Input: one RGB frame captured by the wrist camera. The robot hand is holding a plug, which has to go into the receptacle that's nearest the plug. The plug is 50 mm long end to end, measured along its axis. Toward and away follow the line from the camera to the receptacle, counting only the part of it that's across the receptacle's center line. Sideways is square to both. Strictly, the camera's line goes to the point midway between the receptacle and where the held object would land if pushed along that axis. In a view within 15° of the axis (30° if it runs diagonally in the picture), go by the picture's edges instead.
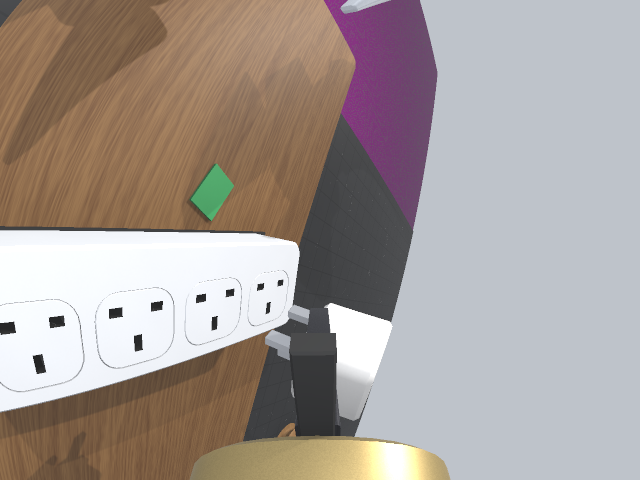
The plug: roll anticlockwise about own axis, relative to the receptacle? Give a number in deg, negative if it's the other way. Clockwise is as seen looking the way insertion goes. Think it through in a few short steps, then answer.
Across its leading end, its midline runs from [264, 354] to [292, 321]
Matched to the receptacle, that would run from [265, 346] to [291, 328]
So it's rolled about 19° anticlockwise
Answer: +19
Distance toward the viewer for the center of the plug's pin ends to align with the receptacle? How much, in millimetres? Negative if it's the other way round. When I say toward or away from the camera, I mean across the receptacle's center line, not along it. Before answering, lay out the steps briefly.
Leading end at [279, 337], receptacle at [215, 311]
Gap along the axis ≈ 43.1 mm
Pushed straight in, it lands at [220, 310]
Its miss has a component of 4.5 px away from the viewer
Scale that way ≈ 1.19 px/mm
Offset = 4.5 / 1.19 = 3.8 mm
Answer: +3.8
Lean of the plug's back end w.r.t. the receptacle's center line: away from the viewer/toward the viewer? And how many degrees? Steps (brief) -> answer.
If it were straight, the plug would be seen about 59° from end-on
It's seen about 70° from end-on
Its back end leans 70 - 59 = 11° away from the viewer, so its leading end points toward the viewer
Answer: away, 11°
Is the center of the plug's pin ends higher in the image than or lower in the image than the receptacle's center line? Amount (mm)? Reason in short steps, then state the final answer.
Leading end at [279, 337], receptacle at [215, 311]
Gap along the axis ≈ 43.1 mm
Pushed straight in, it lands at [220, 310]
Its miss has a component of 2.9 px toward the top of the picture
Scale that way ≈ 1.72 px/mm
Offset = 2.9 / 1.72 = 1.7 mm
Answer: higher, 1.7 mm
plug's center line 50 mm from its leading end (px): [375, 372]
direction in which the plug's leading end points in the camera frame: [-0.92, -0.25, 0.31]
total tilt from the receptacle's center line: 11°
